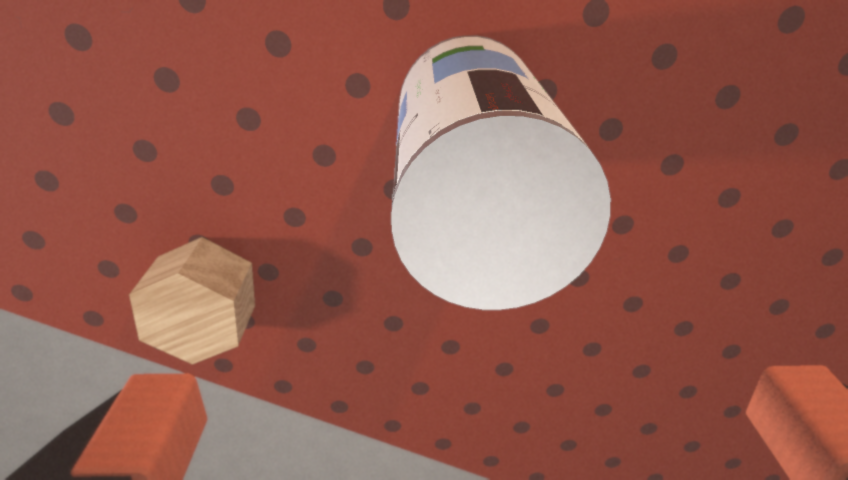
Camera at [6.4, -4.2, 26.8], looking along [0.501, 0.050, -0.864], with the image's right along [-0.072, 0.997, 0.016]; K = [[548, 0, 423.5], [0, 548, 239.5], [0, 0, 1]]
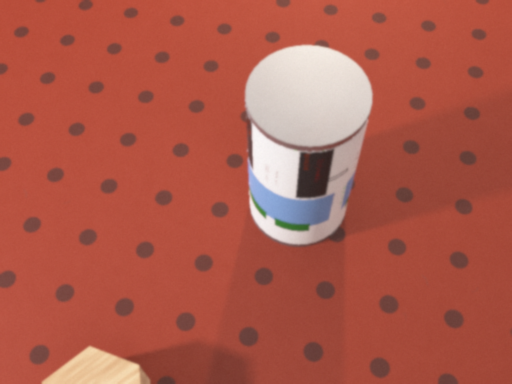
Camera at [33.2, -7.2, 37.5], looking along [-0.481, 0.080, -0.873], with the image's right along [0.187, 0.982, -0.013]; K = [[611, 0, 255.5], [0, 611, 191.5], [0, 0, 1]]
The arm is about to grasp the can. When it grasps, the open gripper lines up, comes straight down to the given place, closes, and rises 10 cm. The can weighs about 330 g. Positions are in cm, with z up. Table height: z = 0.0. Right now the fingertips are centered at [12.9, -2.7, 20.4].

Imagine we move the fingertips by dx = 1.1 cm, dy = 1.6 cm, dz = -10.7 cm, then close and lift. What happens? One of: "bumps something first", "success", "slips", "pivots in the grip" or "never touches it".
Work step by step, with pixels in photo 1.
Open fingertips: [357, 186] and [618, 184]
Their height above the table: 9.7 cm
Way in: clear.
The fingers overlap it by 2.5 cm from their tips.
Width at the pads: 6.5 cm
Once gripped, the pads press on it head-on.
Weight: about 330 g
Center of mass: [479, 149], 0.2 cm horizontally from the middle of where it's gripped
The pads can hold that.
Answer: success
